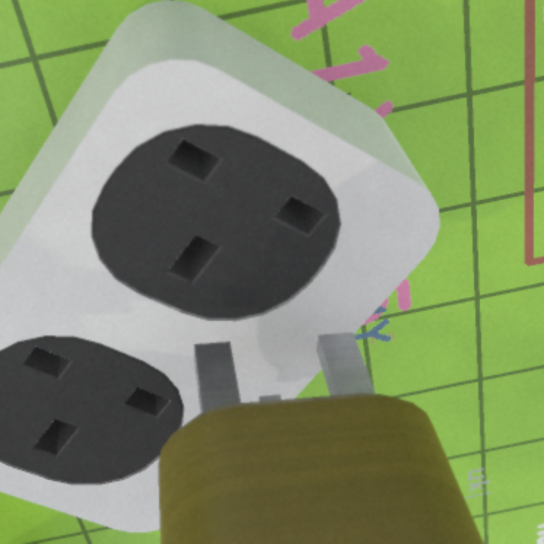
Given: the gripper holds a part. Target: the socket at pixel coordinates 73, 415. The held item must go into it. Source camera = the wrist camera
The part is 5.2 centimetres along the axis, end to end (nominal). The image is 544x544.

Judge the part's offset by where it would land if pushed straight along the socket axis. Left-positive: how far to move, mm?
37.5 mm

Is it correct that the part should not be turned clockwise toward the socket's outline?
No

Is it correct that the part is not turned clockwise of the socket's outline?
Yes

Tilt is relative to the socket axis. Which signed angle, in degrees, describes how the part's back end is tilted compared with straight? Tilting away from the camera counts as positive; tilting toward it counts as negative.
+3.4°

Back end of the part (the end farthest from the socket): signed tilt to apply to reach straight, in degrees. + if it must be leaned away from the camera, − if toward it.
-3.4°

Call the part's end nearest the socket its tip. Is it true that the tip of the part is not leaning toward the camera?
No

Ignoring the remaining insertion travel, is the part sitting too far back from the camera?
No.
